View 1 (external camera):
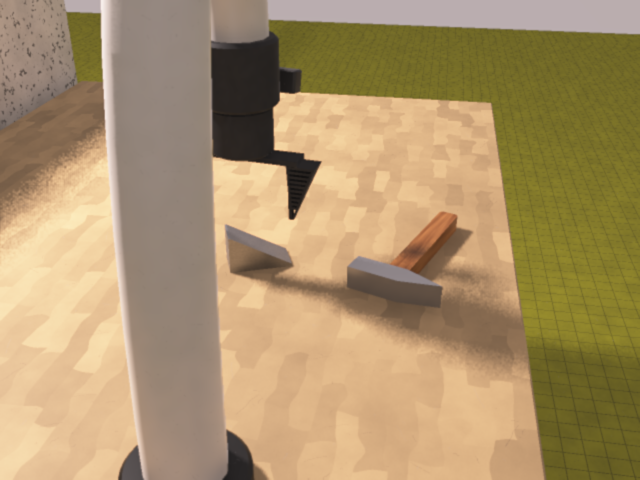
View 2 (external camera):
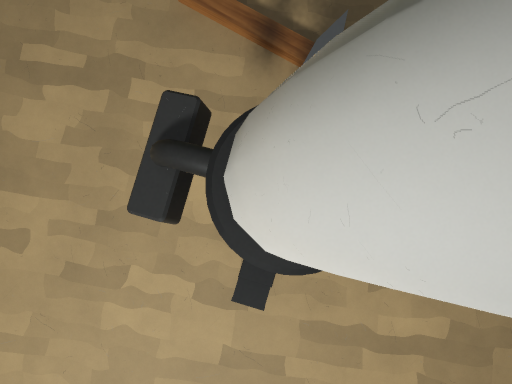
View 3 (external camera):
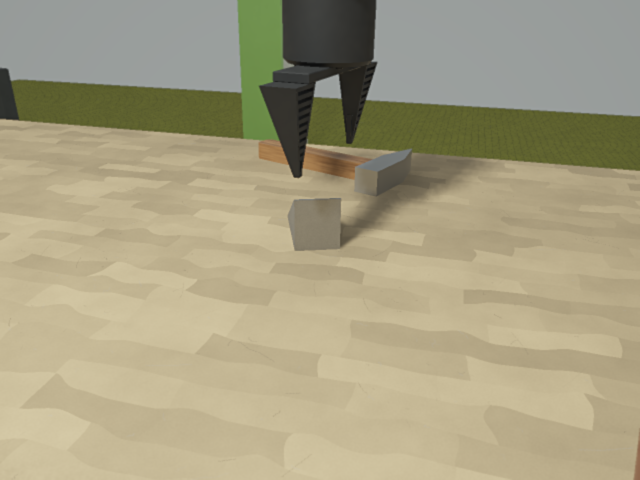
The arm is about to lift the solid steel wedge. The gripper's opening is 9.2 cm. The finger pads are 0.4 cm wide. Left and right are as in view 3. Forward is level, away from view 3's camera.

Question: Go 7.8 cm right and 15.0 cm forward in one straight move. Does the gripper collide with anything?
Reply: No
